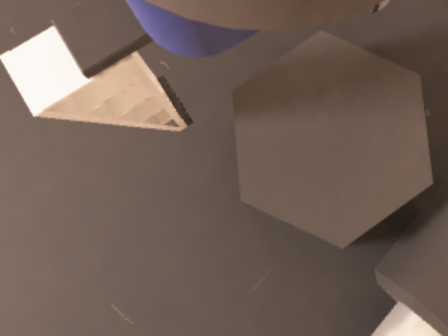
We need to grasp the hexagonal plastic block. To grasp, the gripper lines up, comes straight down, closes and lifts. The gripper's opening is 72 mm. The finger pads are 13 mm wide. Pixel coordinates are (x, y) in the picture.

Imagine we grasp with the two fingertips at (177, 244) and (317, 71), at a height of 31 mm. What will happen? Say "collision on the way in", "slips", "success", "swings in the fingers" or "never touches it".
collision on the way in
